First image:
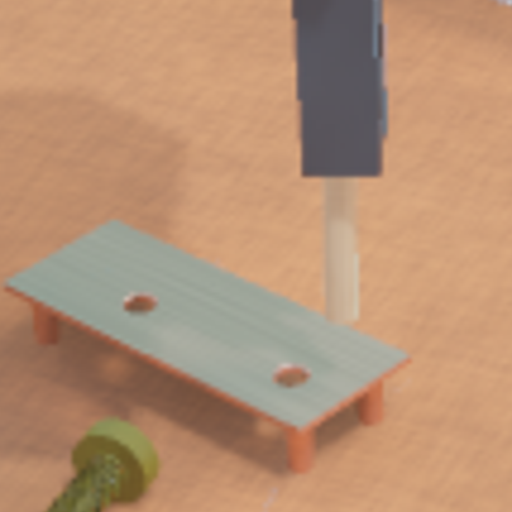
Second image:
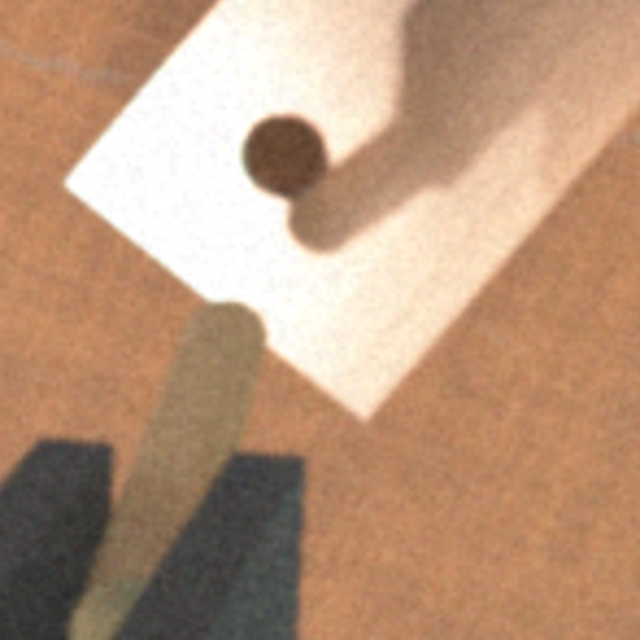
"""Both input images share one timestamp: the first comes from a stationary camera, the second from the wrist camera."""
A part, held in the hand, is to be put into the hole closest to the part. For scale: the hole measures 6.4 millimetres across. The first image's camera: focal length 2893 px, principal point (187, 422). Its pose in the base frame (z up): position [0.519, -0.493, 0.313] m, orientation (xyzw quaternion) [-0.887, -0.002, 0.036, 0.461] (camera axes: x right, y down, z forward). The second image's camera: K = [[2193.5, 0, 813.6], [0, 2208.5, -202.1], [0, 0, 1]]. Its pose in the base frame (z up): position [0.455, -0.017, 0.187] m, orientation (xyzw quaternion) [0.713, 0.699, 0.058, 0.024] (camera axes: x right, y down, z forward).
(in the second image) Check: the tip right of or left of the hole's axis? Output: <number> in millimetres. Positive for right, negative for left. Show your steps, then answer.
Tip at (227, 336), hole at (283, 156)
Gap along the axis ≈ 13.9 mm
Pushed straight in, it lands at (264, 274)
Its miss has a component of 23.1 px left
Scale that way ≈ 12.54 px/mm
Offset = 23.1 / 12.54 = 1.8 mm
Final answer: -1.8
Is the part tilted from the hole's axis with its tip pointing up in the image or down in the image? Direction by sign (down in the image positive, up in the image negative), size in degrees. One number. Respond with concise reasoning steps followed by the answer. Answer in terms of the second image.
Tip at (227, 336)
30 mm back along its center line: (166, 519)
If it were straight, that would be at (121, 513)
The difference has a component of 7.7 px down in the image
At about 15.77 px/mm, that's 7.7 / 15.77 = 0.5 mm
Its tail end leans asin(0.5 / 30) = 1° that way, so its tip points up in the image
Final answer: -1
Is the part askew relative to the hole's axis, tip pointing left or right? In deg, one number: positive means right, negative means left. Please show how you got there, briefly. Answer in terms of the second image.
Tip at (227, 336)
30 mm back along its center line: (166, 519)
If it were straight, that would be at (121, 513)
The difference has a component of 44.1 px right
At about 16.61 px/mm, that's 44.1 / 16.61 = 2.7 mm
Its tail end leans asin(2.7 / 30) = 5° that way, so its tip points left
Final answer: -5
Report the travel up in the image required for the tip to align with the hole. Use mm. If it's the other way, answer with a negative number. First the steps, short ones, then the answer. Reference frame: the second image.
Tip at (227, 336), hole at (283, 156)
Gap along the axis ≈ 13.9 mm
Pushed straight in, it lands at (264, 274)
Its miss has a component of 118.2 px down in the image
Scale that way ≈ 12.14 px/mm
Offset = 118.2 / 12.14 = 9.7 mm
Final answer: +9.7
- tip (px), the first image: (341, 316)
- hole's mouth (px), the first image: (291, 375)
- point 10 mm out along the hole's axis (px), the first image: (288, 330)
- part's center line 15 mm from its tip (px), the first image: (340, 242)
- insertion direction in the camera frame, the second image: [-0.05, -0.12, 0.99]
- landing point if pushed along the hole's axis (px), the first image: (344, 379)
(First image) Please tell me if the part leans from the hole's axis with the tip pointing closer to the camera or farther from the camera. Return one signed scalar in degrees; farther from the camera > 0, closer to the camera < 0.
-5
